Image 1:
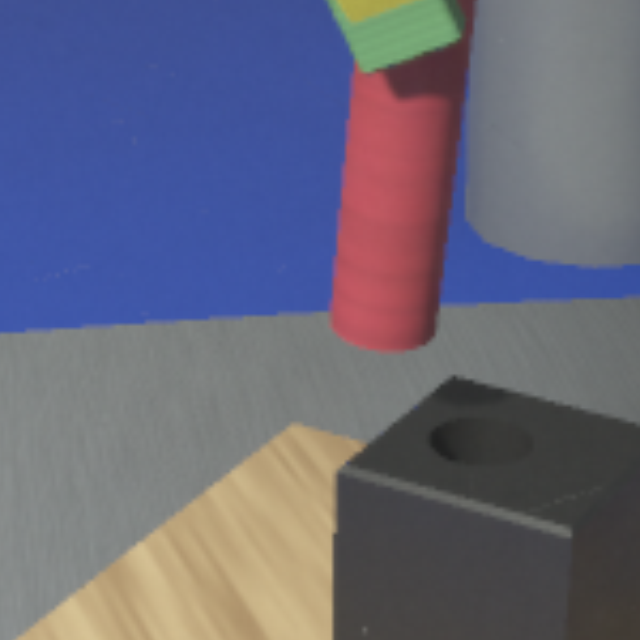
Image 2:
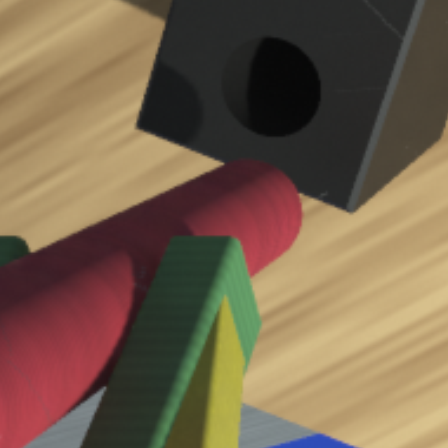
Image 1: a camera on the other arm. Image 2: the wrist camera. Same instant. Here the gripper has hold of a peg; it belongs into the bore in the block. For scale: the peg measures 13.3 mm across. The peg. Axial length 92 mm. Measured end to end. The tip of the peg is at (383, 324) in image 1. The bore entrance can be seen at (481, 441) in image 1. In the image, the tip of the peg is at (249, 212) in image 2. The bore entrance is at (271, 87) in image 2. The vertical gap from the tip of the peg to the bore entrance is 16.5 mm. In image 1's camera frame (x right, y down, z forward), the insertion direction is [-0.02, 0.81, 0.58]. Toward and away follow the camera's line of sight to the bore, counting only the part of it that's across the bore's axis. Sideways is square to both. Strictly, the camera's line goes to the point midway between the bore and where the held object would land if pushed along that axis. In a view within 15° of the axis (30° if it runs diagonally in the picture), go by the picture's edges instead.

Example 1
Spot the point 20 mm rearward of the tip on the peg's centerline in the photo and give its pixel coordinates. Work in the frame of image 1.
(398, 181)
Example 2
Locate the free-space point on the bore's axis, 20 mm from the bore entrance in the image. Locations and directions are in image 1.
(488, 299)
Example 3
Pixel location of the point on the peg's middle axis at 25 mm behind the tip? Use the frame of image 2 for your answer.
(176, 255)
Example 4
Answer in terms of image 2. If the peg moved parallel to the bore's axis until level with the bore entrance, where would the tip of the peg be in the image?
(294, 180)
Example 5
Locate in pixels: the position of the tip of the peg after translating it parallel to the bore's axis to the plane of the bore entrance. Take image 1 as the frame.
(380, 441)
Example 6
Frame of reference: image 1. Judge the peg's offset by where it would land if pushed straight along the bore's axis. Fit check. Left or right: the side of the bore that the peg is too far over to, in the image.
Left
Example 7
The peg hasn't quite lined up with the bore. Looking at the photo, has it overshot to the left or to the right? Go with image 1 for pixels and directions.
It has overshot to the left.
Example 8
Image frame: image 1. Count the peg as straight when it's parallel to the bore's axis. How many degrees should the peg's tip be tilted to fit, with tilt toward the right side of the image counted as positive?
4°
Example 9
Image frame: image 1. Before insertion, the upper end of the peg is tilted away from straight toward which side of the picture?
Right
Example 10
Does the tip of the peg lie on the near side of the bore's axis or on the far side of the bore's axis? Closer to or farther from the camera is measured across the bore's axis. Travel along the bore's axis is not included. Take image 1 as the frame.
Near side
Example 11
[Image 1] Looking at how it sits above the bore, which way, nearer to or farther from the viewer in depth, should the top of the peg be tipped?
Away from the viewer
